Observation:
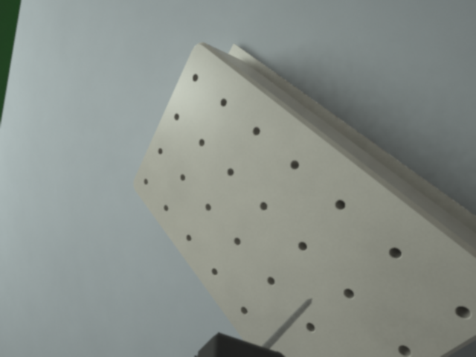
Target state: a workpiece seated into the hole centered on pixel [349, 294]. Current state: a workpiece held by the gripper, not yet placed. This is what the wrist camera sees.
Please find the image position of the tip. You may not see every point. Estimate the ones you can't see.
(311, 298)
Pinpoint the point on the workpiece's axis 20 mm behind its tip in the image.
(288, 323)
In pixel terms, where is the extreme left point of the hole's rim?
(344, 292)
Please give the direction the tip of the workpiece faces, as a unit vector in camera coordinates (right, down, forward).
[0.59, -0.05, 0.81]
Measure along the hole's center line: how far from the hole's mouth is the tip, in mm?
14 mm
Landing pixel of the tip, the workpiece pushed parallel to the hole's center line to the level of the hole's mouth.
(324, 285)
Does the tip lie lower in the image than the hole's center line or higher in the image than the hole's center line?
Higher
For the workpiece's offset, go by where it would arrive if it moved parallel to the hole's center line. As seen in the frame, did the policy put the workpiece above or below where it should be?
Above
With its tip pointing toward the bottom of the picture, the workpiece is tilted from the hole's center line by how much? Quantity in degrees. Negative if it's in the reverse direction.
+0.8
